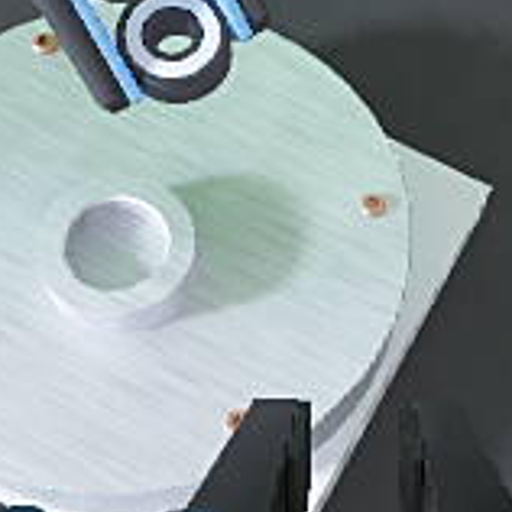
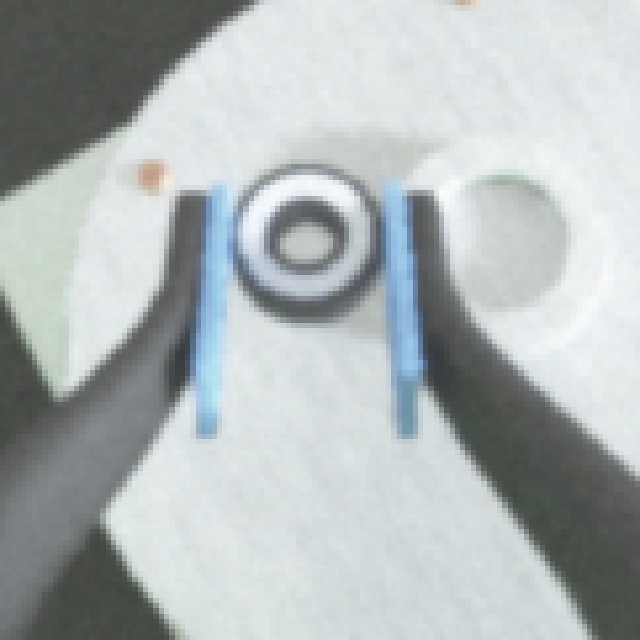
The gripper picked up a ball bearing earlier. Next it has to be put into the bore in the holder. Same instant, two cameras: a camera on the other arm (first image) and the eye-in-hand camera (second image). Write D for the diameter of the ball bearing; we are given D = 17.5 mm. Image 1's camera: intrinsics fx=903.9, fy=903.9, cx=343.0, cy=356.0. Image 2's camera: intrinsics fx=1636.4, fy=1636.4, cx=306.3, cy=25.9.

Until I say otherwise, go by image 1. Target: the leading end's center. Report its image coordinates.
(177, 53)
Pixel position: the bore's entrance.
(115, 242)
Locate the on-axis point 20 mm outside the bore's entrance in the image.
(94, 181)
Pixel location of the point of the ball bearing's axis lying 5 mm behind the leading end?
(173, 36)
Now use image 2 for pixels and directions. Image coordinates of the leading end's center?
(307, 252)
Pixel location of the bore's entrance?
(497, 239)
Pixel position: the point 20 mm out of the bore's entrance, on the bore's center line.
(489, 199)
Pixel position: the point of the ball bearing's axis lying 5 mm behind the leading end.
(305, 236)
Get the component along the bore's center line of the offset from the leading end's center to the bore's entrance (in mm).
30.3 mm
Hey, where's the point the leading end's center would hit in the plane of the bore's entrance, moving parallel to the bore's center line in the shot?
(342, 305)
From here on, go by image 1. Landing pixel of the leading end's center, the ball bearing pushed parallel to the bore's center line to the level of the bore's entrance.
(193, 162)
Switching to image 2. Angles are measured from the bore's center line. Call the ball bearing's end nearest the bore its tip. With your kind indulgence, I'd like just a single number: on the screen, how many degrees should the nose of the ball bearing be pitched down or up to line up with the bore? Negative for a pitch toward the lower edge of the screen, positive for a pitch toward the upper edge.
+7°
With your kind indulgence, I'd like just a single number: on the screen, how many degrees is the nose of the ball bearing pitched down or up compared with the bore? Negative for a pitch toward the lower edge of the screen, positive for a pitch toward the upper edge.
-7°
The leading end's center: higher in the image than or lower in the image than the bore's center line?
lower
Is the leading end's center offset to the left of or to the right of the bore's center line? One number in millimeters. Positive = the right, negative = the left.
-20.6
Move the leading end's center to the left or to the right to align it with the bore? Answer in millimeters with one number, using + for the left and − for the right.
-20.6
